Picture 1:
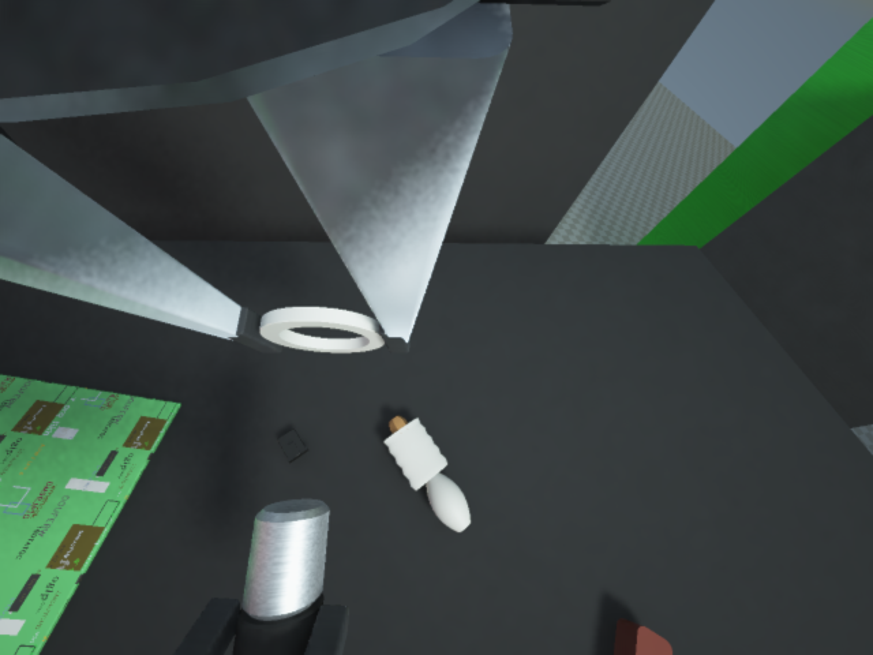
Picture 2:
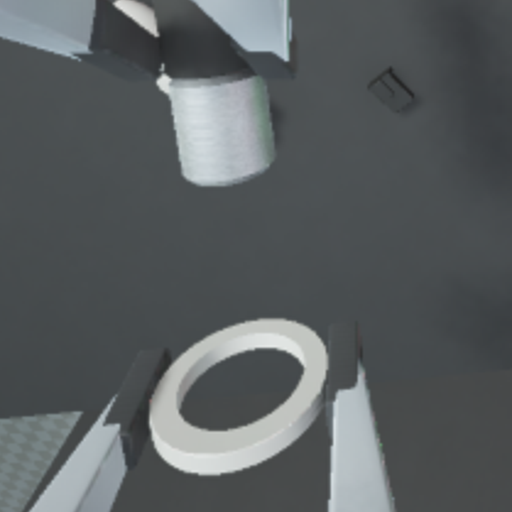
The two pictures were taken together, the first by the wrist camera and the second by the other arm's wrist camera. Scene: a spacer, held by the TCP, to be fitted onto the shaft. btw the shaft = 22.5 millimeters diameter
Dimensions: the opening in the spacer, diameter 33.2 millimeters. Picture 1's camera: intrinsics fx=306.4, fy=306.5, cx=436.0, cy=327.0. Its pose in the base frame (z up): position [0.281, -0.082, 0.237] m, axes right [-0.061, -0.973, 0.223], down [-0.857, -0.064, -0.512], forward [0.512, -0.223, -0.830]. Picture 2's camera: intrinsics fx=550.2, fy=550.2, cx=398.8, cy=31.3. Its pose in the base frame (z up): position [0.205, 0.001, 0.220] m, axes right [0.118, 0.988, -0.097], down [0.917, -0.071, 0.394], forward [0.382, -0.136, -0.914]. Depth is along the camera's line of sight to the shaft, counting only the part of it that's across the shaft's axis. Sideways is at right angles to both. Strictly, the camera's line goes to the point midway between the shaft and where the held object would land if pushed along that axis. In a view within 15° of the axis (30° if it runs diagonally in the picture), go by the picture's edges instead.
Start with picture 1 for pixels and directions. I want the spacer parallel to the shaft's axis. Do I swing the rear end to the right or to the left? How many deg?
0°
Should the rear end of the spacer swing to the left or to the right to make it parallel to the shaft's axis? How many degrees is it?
0°
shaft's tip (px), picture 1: (294, 505)
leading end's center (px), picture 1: (326, 339)
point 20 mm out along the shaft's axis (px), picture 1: (302, 441)
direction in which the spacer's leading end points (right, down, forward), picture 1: [0.01, 0.95, -0.30]
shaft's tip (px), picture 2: (231, 170)
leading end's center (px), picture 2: (242, 376)
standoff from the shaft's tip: 57 mm
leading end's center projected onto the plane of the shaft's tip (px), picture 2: (211, 173)
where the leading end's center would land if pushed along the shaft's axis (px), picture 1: (308, 505)
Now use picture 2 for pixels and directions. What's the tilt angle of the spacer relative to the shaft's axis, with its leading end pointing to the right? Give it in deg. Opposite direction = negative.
0
